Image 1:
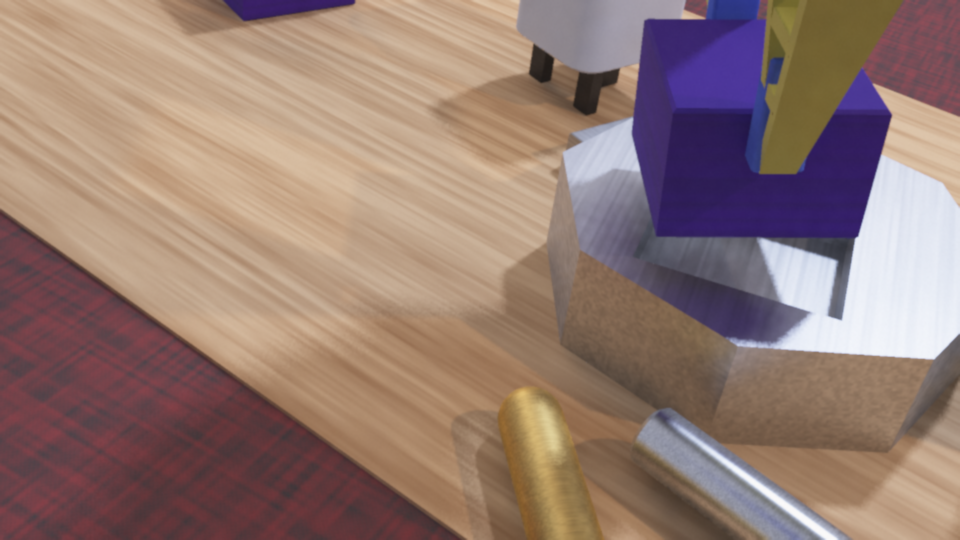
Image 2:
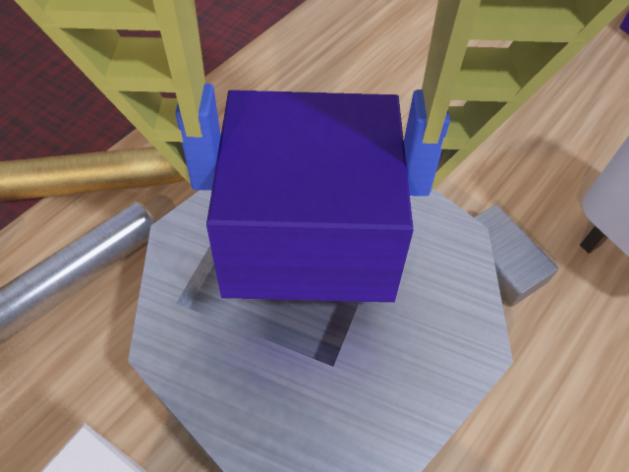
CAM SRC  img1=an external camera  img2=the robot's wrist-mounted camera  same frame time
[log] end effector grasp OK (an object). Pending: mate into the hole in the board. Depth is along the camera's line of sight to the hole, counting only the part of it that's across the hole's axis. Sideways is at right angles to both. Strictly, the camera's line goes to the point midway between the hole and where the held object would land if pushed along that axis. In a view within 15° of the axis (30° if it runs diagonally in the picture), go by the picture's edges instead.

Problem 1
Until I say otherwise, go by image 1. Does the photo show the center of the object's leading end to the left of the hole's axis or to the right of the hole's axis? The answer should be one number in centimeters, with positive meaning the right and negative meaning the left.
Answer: -0.6
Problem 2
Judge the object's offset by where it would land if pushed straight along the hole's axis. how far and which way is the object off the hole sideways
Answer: 6 mm left
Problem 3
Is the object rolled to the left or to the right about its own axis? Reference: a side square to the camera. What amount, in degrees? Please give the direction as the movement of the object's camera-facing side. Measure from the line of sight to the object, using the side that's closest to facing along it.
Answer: 17° right
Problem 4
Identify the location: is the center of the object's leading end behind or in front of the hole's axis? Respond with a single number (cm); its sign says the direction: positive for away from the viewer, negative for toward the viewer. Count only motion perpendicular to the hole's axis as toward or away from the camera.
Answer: 0.4
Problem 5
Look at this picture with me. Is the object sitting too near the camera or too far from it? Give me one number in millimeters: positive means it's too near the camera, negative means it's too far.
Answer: -4 mm
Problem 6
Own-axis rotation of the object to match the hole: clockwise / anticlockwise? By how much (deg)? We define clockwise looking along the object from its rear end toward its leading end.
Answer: 21° clockwise
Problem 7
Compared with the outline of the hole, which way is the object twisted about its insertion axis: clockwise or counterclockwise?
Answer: It's twisted counterclockwise.
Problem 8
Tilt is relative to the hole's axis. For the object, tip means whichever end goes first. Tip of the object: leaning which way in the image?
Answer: Right
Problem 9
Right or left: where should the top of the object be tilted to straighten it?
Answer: right
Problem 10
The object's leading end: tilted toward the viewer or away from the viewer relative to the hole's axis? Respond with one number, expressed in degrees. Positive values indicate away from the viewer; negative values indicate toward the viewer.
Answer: 2
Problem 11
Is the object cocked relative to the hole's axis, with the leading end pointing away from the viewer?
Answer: yes
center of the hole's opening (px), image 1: [752, 234]
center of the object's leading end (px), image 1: [736, 184]
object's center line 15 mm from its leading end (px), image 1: [748, 123]
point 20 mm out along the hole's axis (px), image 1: [777, 154]
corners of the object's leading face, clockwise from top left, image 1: [634, 137], [804, 139], [853, 238], [658, 237]
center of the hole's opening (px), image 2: [287, 263]
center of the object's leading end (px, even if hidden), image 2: [309, 233]
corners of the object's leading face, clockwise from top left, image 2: [240, 174], [382, 178], [391, 301], [224, 297]
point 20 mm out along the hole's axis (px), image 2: [285, 222]
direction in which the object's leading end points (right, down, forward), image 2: [-0.02, 0.60, 0.80]
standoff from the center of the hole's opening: 0.8 cm
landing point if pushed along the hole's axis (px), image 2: [309, 249]
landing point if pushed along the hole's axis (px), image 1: [726, 217]
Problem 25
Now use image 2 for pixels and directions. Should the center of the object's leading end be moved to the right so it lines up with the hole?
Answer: no
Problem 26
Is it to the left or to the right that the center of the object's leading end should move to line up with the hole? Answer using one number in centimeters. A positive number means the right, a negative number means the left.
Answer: -0.6
